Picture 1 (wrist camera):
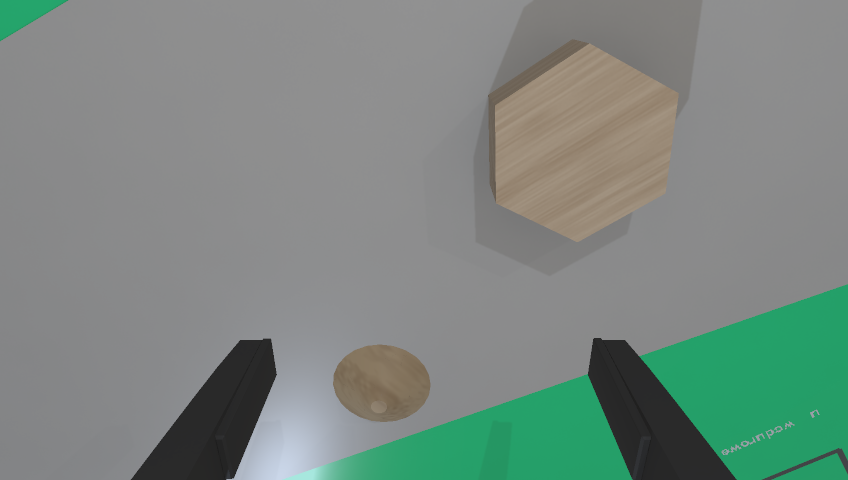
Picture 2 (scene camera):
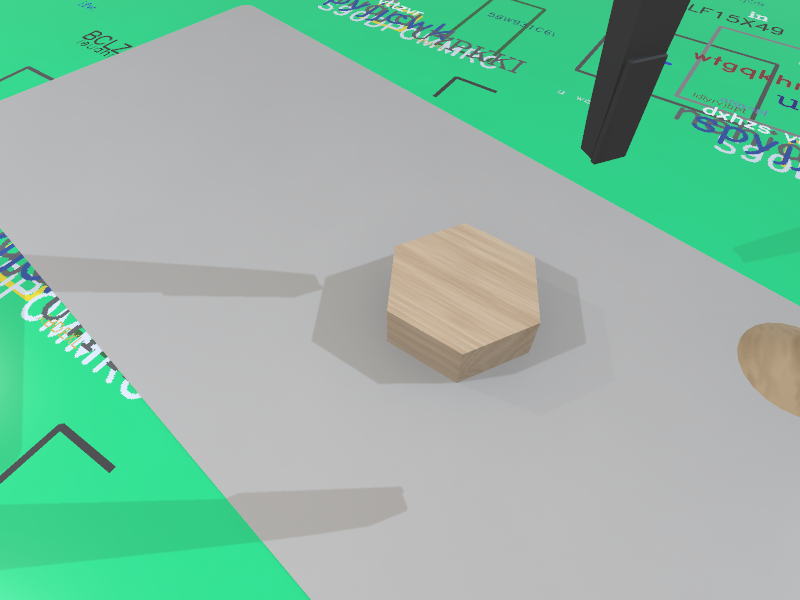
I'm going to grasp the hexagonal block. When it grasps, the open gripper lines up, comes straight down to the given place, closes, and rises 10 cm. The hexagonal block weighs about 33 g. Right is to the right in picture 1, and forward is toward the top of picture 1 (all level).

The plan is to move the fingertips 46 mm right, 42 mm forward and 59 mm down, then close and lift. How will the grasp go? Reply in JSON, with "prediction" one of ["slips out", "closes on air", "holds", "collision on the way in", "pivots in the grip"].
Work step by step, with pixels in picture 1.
Open fingertips: [442, 145] and [693, 144]
Their height above the table: 12 mm
Way in: clear.
The fingers overlap it by 9 mm from their tips.
Width at the pads: 56 mm
Once gripped, the pads press on it head-on.
Weight: about 33 g
Center of mass: [574, 143], 1 mm horizontally from the middle of where it's gripped
The pads can hold that.
Answer: {"prediction": "holds"}
